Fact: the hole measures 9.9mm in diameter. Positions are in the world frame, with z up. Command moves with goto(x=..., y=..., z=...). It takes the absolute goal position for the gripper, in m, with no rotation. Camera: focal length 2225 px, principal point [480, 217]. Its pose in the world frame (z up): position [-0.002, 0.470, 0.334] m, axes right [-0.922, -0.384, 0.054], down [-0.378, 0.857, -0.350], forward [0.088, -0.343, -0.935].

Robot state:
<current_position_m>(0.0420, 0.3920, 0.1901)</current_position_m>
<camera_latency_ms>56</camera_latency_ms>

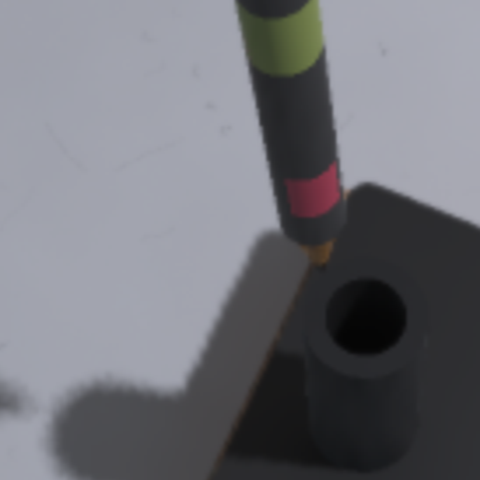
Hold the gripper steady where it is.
goto(x=0.0420, y=0.3920, z=0.1901)
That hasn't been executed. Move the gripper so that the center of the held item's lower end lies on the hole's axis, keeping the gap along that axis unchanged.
goto(x=0.0358, y=0.3928, z=0.1901)
